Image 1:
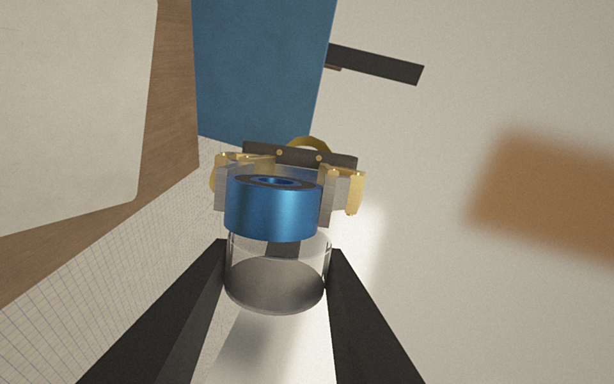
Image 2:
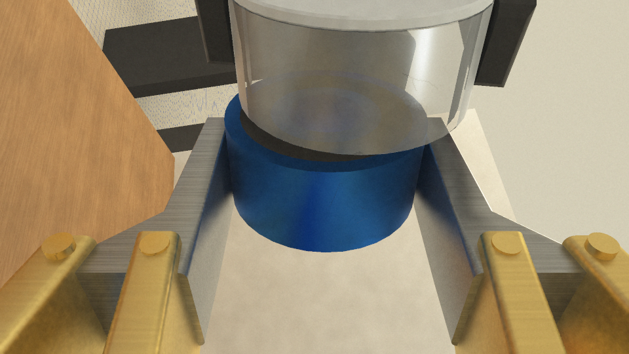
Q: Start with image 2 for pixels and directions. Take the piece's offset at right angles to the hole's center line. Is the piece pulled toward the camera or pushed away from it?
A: pulled

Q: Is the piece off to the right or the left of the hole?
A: It's off to the left.
